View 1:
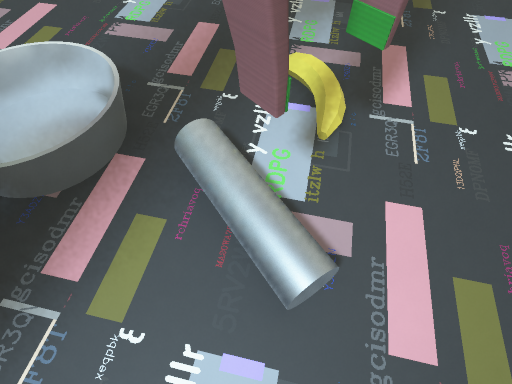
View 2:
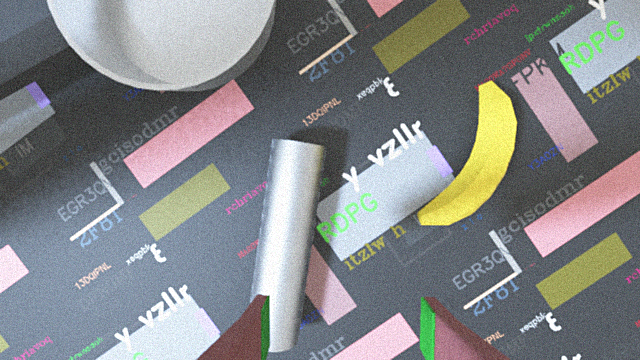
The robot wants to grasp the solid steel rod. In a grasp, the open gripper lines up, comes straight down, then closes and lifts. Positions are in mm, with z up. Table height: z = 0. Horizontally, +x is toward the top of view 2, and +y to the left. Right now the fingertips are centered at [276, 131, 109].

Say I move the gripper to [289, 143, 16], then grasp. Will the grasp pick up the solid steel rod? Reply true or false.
false

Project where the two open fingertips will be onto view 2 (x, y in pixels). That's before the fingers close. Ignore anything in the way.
[275, 239] and [365, 240]

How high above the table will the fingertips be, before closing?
16 mm
